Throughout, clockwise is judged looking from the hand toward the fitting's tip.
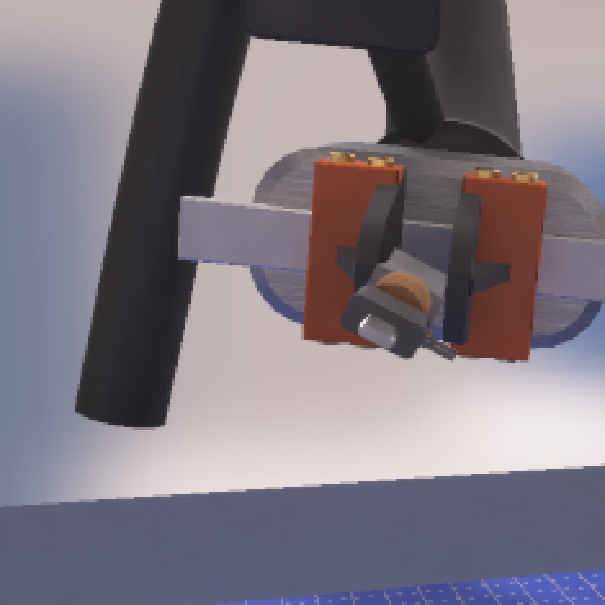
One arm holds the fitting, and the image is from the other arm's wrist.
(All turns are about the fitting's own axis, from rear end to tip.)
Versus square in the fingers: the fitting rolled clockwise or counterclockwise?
Counterclockwise
